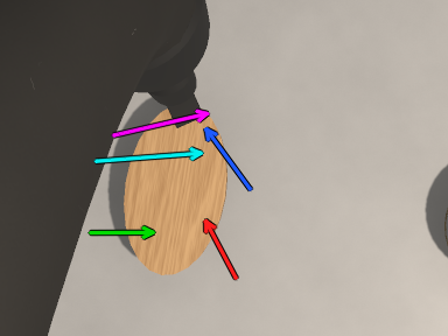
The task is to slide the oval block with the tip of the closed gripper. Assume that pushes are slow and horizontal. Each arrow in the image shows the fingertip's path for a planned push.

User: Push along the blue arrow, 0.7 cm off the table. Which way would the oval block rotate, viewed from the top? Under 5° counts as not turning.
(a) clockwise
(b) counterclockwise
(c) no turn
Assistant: b
